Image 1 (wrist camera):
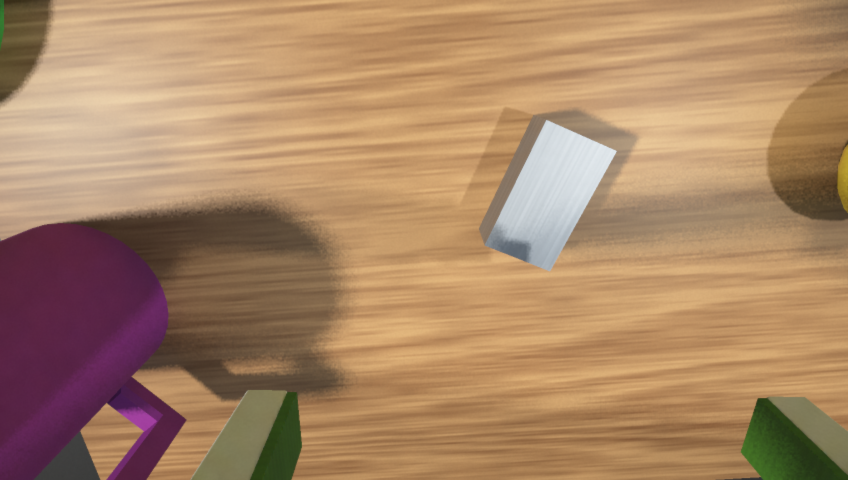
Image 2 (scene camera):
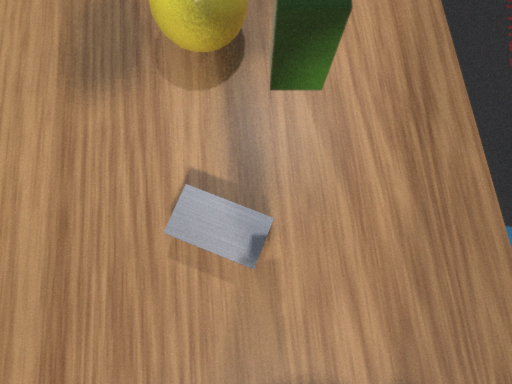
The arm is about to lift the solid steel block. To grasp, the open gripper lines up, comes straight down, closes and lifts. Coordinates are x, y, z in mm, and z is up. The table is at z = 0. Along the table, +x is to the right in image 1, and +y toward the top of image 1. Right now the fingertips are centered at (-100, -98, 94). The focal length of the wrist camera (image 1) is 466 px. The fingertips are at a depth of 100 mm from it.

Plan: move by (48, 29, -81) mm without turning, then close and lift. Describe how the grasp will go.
It's held firmly, and lifts cleanly.

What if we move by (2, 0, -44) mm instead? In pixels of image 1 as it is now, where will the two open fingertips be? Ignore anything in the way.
(343, 317) and (661, 321)

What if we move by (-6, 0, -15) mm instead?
(291, 375) and (682, 380)

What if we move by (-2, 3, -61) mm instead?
(339, 283) and (625, 287)

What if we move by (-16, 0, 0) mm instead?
(227, 419) and (675, 424)

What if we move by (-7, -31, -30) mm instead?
(311, 430) and (633, 434)

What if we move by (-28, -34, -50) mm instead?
(262, 396) and (544, 399)

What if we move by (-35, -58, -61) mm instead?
(262, 428) and (514, 431)
